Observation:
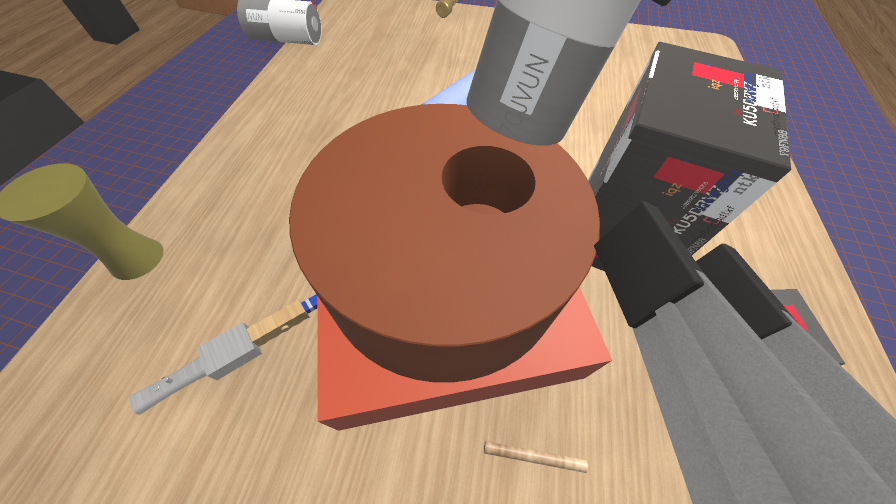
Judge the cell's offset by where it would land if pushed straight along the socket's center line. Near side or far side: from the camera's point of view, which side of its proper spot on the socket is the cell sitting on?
Far side
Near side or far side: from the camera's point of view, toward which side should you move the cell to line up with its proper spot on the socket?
Near side
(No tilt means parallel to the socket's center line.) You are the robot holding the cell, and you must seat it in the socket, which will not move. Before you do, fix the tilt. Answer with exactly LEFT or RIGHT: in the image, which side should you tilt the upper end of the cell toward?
LEFT
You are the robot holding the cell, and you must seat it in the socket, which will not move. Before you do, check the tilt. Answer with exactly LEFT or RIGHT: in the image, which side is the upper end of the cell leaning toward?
RIGHT
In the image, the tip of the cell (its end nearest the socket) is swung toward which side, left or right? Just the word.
left
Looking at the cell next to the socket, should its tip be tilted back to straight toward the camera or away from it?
Its tip should be tilted back away from the camera.
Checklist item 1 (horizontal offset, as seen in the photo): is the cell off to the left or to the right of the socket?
Right
